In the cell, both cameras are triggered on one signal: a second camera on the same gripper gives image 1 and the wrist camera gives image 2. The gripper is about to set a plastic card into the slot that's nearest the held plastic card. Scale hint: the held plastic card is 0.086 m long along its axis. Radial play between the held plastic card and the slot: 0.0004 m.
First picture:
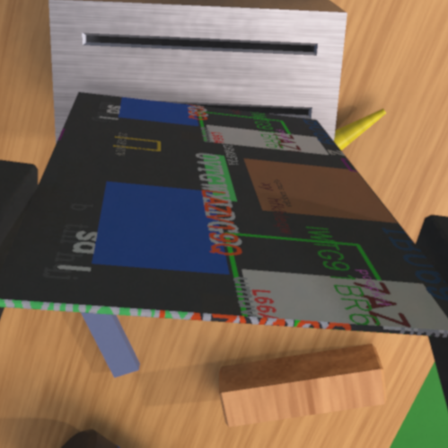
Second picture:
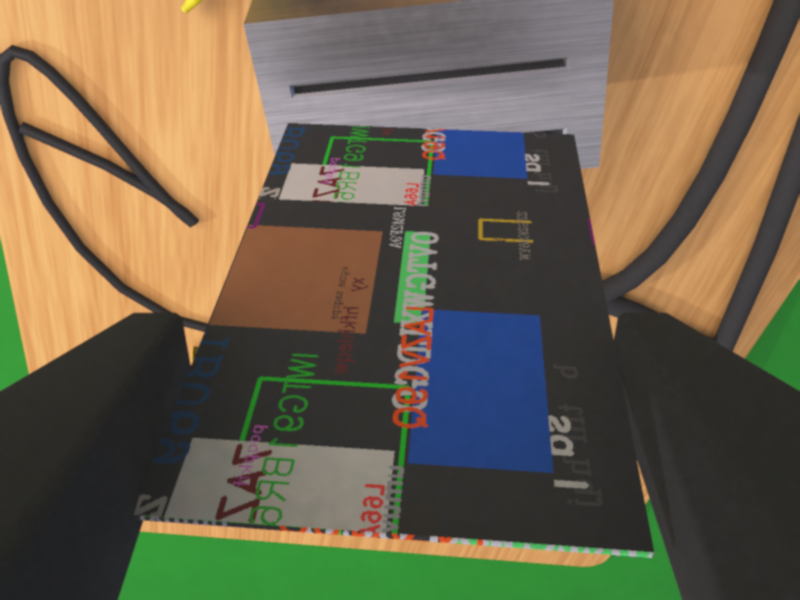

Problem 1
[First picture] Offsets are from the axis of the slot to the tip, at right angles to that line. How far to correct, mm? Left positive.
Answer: 1.0 mm
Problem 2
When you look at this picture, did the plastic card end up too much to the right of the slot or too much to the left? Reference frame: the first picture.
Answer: right
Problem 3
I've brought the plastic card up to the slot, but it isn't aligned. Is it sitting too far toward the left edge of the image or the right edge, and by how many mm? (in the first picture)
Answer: The right edge, 1.0 mm
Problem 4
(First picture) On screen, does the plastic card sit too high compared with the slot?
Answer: Yes
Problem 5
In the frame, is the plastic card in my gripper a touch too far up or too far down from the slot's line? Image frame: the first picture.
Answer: up
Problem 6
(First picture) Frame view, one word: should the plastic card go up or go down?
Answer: down
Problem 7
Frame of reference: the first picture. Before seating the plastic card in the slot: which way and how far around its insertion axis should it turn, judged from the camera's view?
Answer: counterclockwise 5.8°
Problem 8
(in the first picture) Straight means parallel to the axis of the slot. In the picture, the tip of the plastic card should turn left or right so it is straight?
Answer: right
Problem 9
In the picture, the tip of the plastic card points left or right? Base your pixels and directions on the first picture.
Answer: left
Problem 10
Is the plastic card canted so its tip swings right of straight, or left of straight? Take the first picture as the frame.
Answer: Left
